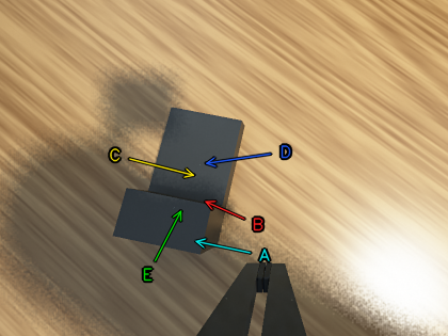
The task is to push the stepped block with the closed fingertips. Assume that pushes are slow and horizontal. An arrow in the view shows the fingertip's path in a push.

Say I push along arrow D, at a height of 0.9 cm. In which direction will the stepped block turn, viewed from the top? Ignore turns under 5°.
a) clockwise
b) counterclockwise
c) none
b
